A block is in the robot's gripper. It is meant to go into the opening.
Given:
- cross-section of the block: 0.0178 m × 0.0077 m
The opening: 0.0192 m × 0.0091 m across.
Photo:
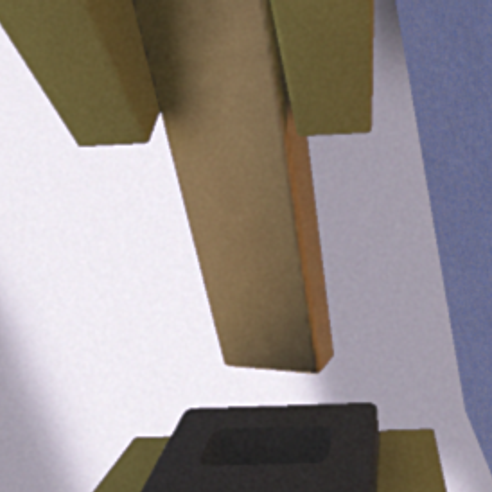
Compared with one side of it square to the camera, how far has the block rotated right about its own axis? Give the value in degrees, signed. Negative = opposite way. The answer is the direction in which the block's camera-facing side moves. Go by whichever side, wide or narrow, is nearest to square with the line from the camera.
-29

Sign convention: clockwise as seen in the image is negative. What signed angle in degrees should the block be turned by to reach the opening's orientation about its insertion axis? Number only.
14

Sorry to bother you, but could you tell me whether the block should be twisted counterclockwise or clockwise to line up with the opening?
Counterclockwise

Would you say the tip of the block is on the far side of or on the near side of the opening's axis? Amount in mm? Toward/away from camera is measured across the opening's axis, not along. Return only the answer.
16.5 mm to the far side

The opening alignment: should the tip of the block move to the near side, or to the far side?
Near side

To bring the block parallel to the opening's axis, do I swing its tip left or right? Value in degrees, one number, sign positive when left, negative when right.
-1

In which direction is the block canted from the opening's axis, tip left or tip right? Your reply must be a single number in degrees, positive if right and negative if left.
-1

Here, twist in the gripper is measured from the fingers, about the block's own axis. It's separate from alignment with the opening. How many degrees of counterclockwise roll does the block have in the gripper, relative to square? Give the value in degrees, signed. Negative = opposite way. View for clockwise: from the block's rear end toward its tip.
-14

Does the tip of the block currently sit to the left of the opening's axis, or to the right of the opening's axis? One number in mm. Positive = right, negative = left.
4.7

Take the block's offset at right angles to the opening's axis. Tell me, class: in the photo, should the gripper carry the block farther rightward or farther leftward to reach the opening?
It should carry it farther leftward.

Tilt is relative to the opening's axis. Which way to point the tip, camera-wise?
Away from the camera.

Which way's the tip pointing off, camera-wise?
Toward the camera.
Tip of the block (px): (279, 361)
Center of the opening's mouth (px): (267, 445)
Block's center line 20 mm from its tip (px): (257, 240)
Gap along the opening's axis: 4.5 mm
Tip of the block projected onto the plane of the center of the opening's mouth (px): (284, 384)
